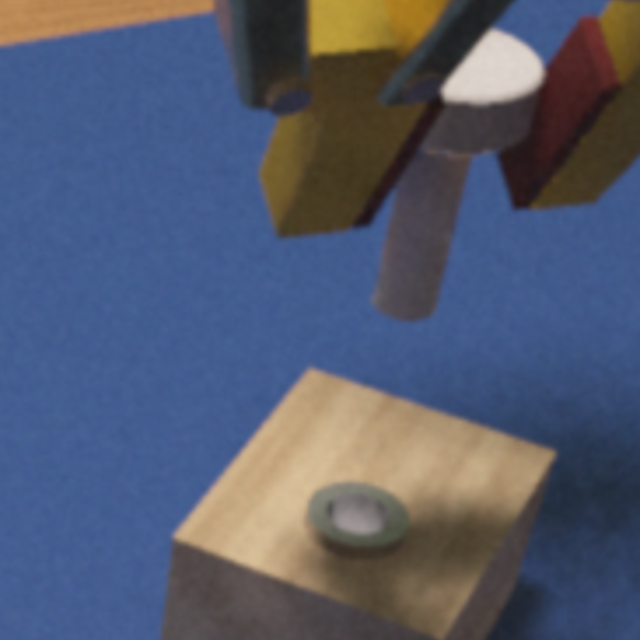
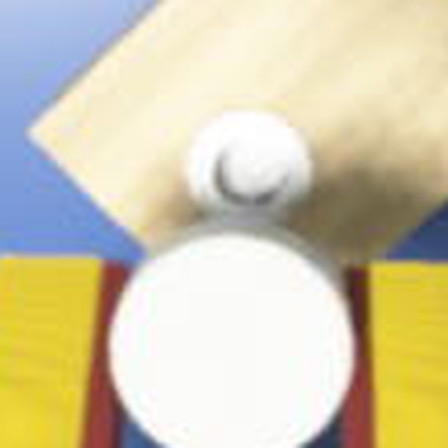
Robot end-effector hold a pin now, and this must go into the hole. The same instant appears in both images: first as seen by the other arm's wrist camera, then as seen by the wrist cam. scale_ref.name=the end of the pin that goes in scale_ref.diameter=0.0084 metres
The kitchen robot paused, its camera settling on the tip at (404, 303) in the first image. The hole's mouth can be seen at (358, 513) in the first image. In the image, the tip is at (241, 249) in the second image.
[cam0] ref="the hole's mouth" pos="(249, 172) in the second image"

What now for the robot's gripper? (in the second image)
It's lined up and straight, so slide it straight in.
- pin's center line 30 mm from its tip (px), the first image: (452, 87)
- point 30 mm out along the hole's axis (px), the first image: (396, 338)
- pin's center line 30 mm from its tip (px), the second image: (232, 341)
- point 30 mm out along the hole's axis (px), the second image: (242, 235)
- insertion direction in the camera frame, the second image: [0.00, -0.25, 0.97]
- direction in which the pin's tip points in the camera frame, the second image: [0.00, -0.25, 0.97]
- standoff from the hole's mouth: 0.035 m
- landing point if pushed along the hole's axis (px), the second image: (249, 172)
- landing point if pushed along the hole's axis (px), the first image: (358, 513)
